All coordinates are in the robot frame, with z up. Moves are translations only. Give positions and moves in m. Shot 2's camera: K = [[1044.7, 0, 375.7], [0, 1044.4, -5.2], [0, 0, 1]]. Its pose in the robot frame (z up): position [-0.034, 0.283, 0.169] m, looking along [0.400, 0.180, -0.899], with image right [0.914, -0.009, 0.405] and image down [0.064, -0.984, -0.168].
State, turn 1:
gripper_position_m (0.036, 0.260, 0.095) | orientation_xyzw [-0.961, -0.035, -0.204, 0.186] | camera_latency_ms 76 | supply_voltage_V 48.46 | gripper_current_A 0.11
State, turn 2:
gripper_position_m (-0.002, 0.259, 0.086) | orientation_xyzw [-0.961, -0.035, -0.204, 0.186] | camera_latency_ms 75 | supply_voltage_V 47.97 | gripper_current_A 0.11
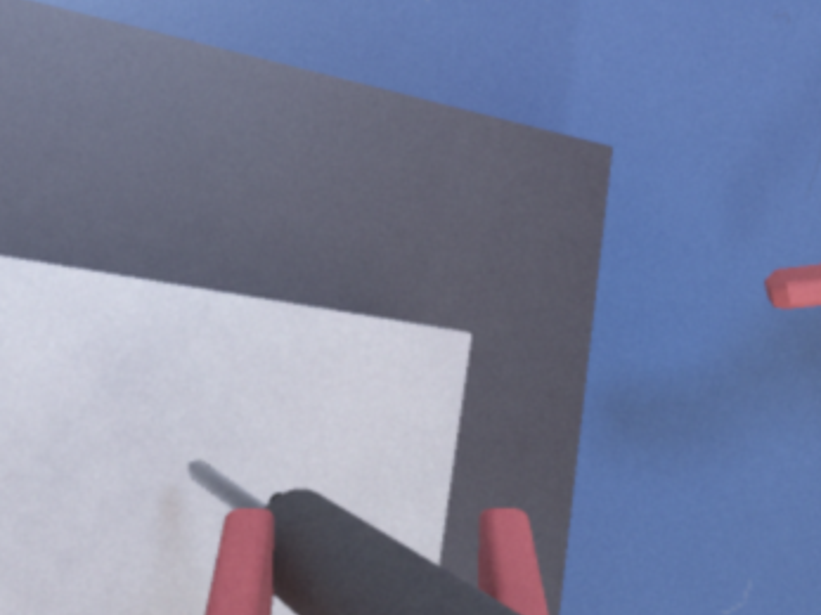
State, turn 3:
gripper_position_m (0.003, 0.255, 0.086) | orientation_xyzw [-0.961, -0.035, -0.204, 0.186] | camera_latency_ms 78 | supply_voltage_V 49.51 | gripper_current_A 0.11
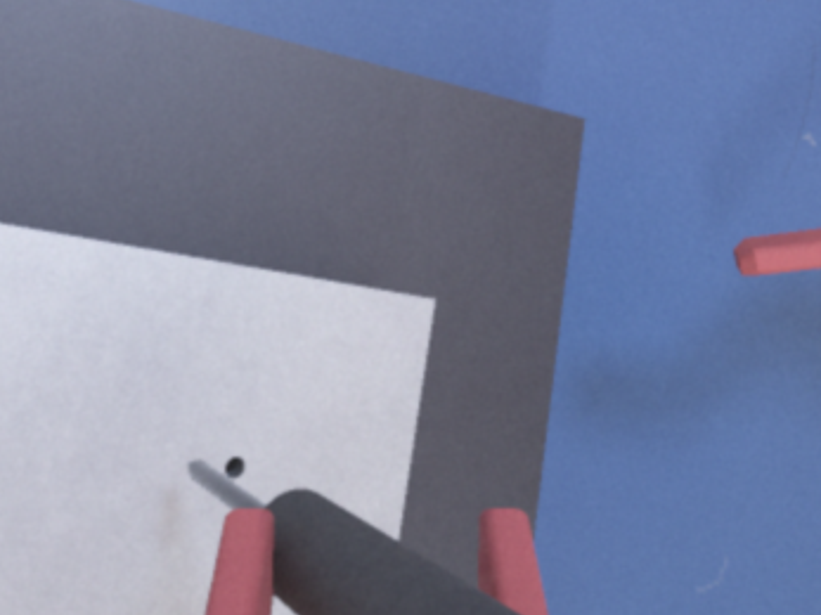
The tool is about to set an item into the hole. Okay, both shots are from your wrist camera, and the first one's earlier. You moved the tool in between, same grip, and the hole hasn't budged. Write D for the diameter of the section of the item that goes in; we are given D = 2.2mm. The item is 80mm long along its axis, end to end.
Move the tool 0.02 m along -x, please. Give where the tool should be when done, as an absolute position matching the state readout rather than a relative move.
(-0.017, 0.255, 0.086)
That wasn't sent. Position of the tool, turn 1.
(0.036, 0.260, 0.095)
